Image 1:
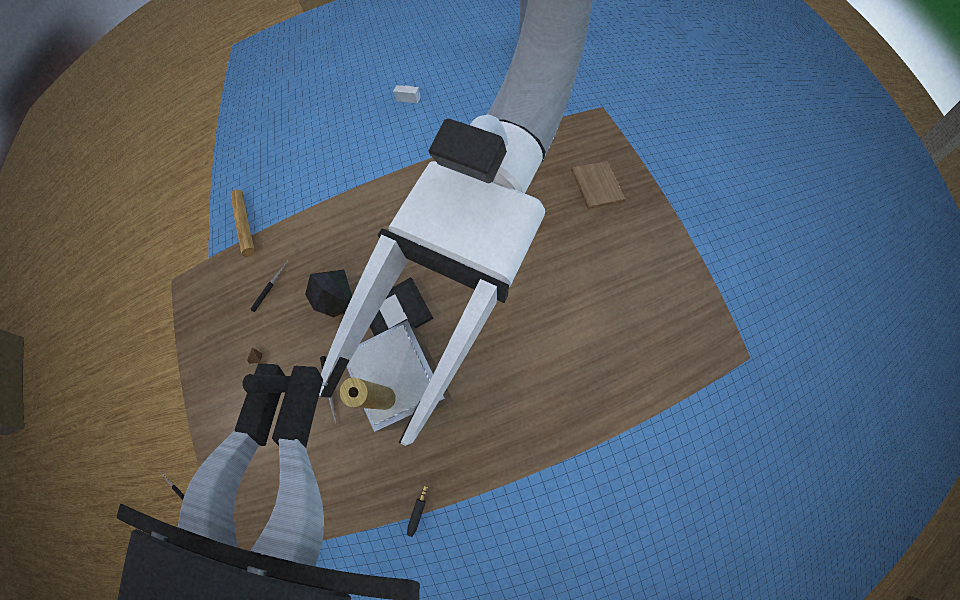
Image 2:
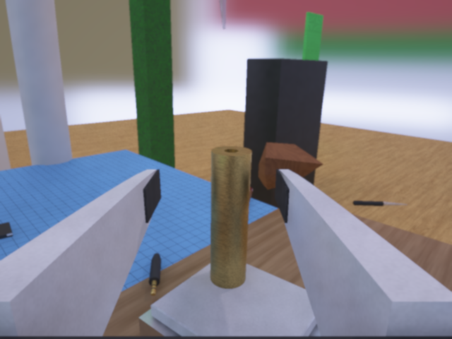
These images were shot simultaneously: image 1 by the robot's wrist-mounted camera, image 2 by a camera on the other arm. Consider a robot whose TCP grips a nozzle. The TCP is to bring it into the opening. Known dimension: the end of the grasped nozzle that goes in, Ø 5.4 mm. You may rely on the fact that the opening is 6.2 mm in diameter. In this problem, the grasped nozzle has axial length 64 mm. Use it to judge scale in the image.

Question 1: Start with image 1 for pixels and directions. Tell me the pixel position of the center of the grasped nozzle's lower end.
(326, 383)
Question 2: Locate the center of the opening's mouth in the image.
(353, 392)
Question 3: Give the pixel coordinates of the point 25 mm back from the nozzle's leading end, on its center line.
(303, 384)
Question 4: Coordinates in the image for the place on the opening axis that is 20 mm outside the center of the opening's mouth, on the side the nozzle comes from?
(339, 389)
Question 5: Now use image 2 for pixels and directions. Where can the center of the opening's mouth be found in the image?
(231, 150)
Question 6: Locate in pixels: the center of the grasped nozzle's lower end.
(224, 28)
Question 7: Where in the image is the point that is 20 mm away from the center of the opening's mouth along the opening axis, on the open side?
(232, 102)
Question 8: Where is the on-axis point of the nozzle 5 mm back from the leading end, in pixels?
(223, 14)
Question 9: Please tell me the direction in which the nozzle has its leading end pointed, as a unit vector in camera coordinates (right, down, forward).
[0.06, 0.97, 0.25]
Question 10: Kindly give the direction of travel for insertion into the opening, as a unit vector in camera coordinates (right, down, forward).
[-0.02, 0.95, 0.31]
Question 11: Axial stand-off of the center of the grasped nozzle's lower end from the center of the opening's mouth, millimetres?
46.8 mm
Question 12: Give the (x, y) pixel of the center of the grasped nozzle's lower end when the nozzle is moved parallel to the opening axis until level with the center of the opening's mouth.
(222, 152)
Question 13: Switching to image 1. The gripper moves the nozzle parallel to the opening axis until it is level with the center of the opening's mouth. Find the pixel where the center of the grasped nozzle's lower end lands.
(361, 391)
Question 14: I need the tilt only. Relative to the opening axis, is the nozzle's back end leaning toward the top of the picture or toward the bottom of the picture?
Down
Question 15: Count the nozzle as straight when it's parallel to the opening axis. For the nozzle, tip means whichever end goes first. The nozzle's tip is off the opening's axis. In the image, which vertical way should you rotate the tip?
Down
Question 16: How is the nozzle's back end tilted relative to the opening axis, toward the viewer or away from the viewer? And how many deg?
3° toward
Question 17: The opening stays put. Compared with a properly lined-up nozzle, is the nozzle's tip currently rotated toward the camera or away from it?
The tip is rotated 3° away from the camera.
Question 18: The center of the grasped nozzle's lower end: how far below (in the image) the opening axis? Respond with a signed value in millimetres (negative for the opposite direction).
-1.4
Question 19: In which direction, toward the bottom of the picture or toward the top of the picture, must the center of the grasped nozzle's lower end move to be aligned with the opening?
Down
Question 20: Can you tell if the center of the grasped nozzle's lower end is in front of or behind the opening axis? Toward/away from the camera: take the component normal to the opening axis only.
In front
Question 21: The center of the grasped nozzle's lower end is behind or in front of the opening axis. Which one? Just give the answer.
In front
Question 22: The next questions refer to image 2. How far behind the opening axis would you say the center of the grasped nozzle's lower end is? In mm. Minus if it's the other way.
-2.8
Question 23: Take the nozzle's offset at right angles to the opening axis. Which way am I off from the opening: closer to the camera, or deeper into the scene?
Closer to the camera.
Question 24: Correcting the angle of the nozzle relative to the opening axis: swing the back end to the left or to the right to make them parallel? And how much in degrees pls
5° right
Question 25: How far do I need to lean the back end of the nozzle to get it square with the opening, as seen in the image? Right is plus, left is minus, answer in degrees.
5°
